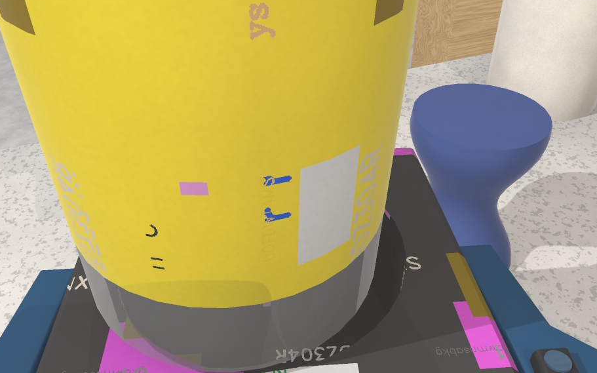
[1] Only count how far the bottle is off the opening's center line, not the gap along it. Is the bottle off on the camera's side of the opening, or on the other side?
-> the camera's side
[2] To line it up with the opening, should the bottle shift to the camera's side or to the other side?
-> the other side
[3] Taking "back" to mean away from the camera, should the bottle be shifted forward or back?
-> back
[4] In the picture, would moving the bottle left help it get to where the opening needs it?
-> No
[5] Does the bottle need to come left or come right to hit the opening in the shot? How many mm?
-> Right, 5.9 mm
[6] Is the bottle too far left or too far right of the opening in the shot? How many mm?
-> Left, 5.9 mm
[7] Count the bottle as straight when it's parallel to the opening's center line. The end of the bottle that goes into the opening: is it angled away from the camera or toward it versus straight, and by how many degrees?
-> Away from the camera, 2°
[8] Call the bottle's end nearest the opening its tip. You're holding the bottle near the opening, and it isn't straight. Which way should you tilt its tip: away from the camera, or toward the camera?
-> toward
